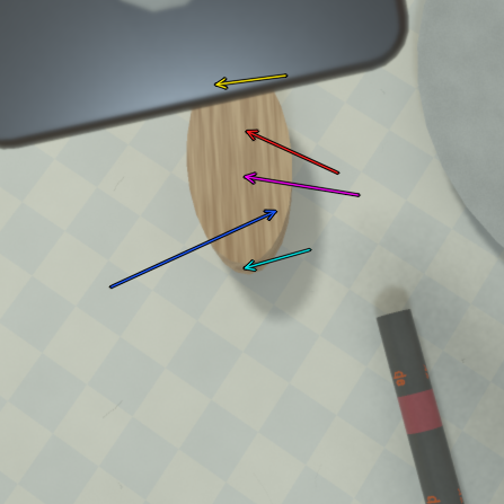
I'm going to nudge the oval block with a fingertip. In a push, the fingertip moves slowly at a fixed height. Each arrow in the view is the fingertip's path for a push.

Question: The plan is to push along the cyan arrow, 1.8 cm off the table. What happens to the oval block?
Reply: It slides, and turns clockwise by about 25° (seen from above).
